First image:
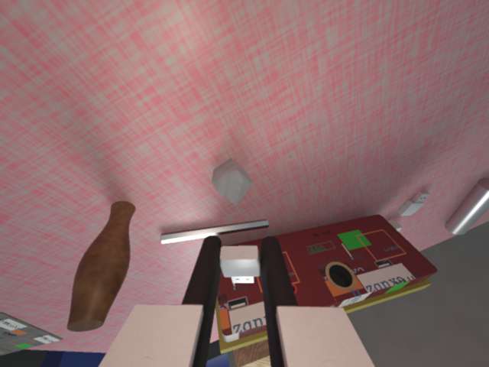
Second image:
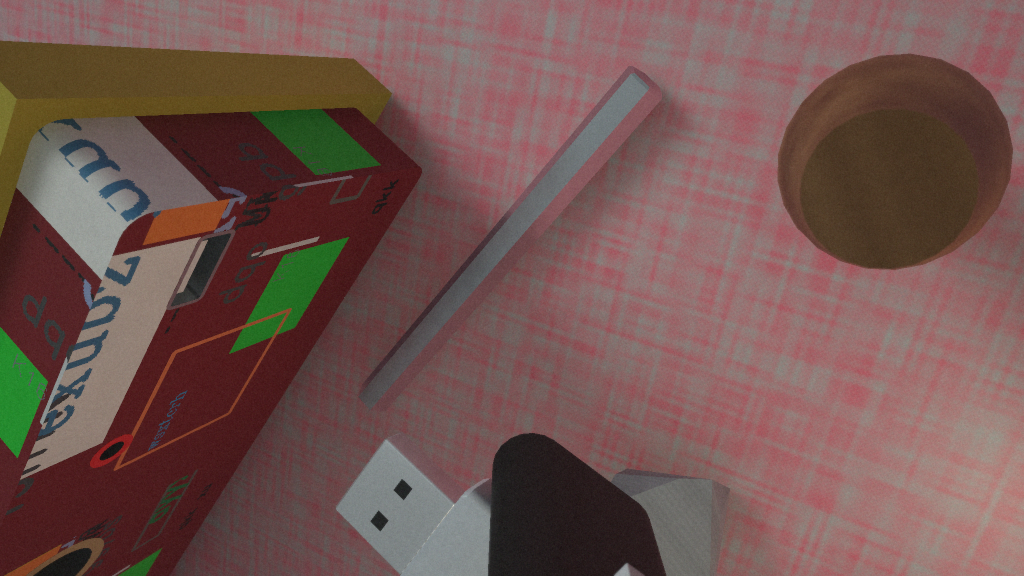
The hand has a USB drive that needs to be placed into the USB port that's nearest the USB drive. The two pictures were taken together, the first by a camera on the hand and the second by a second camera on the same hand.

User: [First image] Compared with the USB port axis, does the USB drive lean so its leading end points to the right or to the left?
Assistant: right

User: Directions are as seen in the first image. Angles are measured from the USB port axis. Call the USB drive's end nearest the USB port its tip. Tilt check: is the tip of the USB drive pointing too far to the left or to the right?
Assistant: right

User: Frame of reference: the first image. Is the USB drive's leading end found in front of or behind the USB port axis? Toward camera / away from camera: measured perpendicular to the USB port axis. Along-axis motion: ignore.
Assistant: behind

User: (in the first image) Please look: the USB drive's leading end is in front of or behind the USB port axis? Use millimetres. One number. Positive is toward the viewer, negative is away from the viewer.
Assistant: -1.2

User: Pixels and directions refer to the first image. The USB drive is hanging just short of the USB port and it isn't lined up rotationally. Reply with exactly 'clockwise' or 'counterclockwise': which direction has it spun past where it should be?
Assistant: clockwise

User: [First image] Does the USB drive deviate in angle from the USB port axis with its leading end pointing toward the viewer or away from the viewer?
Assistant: away

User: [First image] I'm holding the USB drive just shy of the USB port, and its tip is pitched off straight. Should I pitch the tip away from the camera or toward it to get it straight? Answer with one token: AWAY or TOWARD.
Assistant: TOWARD

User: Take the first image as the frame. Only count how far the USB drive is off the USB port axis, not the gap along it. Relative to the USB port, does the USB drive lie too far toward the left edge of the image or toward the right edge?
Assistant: It lies too far toward the right edge.

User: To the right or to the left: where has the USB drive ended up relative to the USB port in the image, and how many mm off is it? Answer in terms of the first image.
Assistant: To the right, 3.1 mm

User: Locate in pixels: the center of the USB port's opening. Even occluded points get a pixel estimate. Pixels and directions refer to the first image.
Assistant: x=237, y=303

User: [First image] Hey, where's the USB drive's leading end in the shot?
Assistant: x=243, y=278

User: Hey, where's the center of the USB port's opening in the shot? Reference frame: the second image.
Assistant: x=200, y=270

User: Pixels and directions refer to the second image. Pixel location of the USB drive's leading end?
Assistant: x=368, y=469

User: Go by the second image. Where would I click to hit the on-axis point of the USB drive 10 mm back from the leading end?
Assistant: x=424, y=524

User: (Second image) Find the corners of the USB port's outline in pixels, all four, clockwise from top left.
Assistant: x=202, y=239, x=232, y=232, x=199, y=298, x=169, y=307

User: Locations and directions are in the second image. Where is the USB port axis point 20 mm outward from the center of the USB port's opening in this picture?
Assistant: x=300, y=374

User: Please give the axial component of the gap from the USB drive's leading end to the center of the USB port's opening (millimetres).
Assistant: 34.5

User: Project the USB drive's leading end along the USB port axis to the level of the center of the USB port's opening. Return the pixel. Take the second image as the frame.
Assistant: x=194, y=286

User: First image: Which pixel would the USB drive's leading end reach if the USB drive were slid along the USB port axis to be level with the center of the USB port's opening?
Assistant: x=242, y=301
